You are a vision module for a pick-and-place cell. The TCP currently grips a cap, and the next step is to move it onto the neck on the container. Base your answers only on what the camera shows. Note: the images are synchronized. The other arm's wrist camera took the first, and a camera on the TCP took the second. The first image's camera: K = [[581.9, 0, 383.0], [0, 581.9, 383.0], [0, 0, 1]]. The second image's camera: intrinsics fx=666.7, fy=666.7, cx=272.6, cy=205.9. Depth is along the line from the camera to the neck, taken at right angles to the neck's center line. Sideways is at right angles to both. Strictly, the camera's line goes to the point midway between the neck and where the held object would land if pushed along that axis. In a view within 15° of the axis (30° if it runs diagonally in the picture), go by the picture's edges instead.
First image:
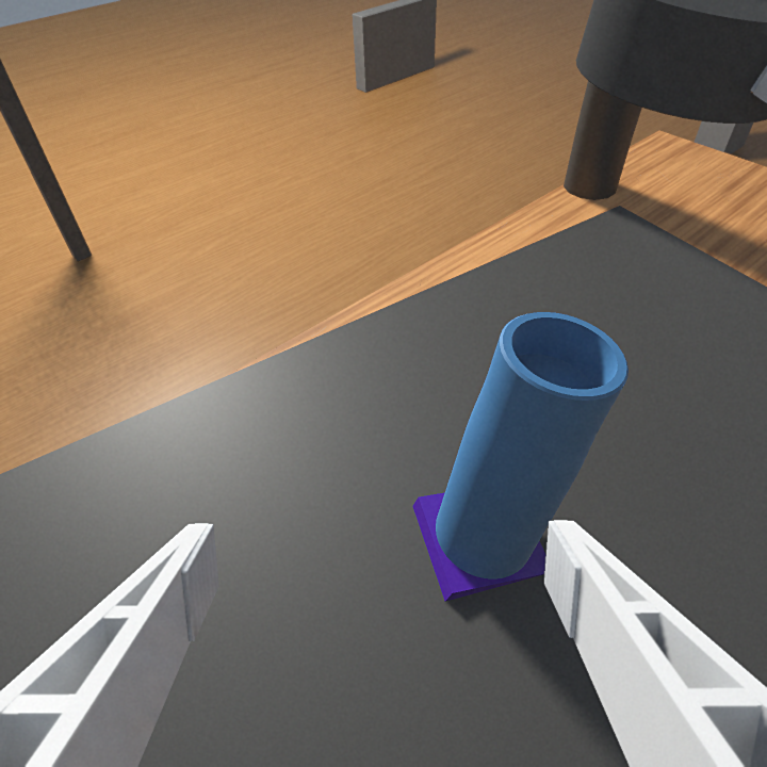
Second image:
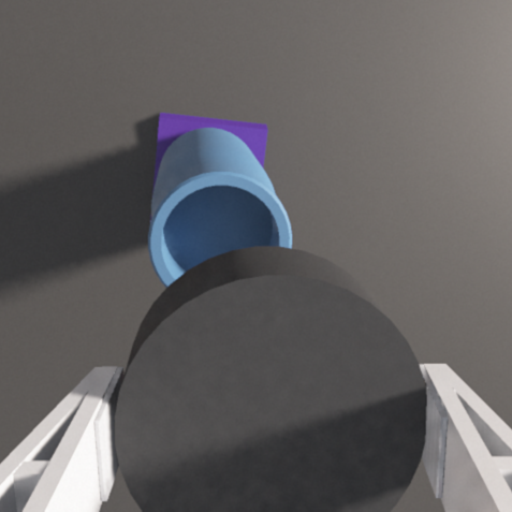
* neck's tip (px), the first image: x=564, y=351
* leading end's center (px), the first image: x=677, y=79
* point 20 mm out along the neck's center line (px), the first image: x=583, y=306
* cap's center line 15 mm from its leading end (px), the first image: x=705, y=12
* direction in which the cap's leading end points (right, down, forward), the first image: [-0.08, 0.68, 0.73]
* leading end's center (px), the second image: x=264, y=376
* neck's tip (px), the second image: x=221, y=243
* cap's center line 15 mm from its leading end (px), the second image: x=272, y=413
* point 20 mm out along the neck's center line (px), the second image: x=224, y=261
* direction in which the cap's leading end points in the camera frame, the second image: [-0.10, -0.17, 0.98]
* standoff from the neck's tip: 89.1 mm
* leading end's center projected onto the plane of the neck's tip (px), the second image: x=233, y=248
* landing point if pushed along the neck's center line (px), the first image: x=562, y=343
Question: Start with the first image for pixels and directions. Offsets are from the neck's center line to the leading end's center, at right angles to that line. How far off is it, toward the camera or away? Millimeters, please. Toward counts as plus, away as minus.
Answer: -4.0 mm
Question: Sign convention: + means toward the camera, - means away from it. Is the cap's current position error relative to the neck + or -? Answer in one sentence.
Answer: The error is -.
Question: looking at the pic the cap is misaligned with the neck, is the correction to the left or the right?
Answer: to the right
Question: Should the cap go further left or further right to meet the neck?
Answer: right
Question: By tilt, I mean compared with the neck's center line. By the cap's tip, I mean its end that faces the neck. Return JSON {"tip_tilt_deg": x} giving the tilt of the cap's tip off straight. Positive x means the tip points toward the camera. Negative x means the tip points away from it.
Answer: {"tip_tilt_deg": -2.7}
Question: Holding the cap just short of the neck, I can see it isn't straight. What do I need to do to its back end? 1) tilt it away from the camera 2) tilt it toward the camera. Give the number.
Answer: 1
